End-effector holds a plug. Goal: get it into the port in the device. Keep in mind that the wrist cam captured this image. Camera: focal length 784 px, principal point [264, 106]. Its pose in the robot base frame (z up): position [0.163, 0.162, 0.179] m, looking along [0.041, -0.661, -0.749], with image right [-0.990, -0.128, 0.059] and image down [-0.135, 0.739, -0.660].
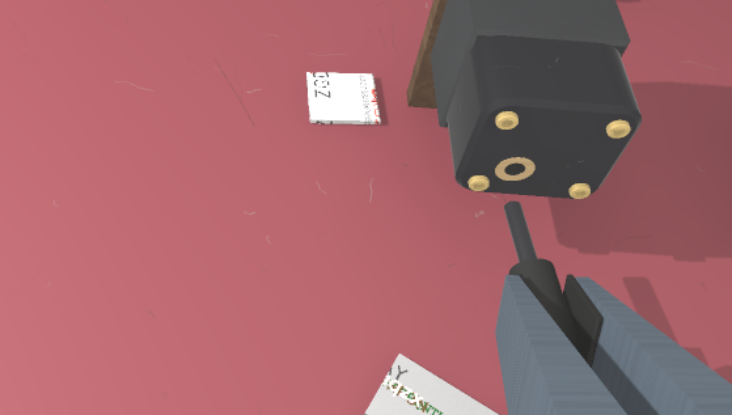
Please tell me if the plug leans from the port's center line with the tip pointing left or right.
left
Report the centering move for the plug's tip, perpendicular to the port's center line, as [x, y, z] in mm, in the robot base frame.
[-0.7, -0.1, 4.0]
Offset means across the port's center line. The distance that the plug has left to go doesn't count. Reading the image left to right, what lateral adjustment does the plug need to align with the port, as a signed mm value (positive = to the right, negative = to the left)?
+2.2 mm
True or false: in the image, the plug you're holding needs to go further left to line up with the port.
False
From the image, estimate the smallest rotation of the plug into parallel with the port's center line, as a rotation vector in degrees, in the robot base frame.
[-4, 0, -3]
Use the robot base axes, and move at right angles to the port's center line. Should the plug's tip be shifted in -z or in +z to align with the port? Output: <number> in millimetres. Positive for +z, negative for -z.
4.0
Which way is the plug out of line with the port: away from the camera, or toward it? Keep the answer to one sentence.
It is out of line away from the camera.
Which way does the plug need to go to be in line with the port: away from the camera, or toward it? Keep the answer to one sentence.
It needs to go toward the camera.
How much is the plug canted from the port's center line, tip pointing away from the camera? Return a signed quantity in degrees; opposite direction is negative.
2
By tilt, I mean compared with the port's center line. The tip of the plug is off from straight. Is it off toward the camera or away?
away
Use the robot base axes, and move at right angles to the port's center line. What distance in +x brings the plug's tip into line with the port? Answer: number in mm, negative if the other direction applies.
-0.7
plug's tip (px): [511, 204]
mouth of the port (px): [514, 169]
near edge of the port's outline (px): [513, 163]
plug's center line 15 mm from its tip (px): [527, 259]
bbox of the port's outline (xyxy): [504, 163, 525, 175]
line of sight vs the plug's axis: 54°
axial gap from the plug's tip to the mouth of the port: 7.3 mm
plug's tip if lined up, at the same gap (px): [520, 194]
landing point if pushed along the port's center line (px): [507, 179]
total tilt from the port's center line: 5°
